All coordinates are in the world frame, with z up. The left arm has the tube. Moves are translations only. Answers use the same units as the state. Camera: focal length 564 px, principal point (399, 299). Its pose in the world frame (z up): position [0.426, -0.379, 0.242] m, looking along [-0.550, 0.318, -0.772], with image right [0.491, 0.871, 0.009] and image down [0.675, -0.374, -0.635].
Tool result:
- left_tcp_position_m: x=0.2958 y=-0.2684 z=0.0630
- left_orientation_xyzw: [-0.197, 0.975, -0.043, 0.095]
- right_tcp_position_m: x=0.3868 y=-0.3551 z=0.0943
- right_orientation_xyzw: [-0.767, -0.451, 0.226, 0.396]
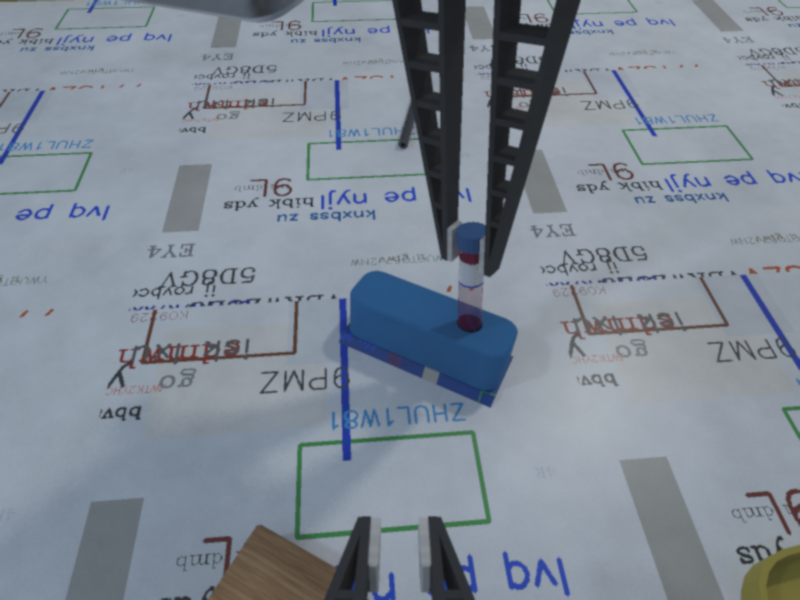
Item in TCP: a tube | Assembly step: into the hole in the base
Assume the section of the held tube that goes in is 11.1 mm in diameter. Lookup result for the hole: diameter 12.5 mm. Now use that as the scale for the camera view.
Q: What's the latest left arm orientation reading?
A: [-0.197, 0.975, -0.043, 0.095]

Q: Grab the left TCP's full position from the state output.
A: x=0.2958 y=-0.2684 z=0.0630

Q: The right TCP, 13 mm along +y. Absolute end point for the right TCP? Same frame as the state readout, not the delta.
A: x=0.3868 y=-0.3421 z=0.0943
